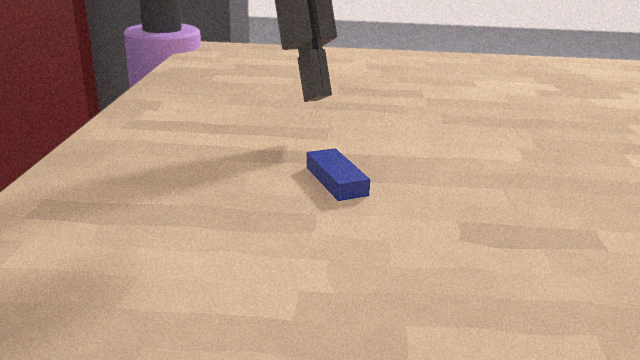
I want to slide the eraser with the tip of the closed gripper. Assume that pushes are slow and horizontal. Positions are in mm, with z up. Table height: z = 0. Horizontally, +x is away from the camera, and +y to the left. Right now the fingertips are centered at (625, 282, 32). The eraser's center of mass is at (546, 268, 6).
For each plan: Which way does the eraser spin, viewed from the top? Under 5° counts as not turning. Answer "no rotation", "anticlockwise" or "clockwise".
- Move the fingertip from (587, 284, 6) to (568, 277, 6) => no rotation
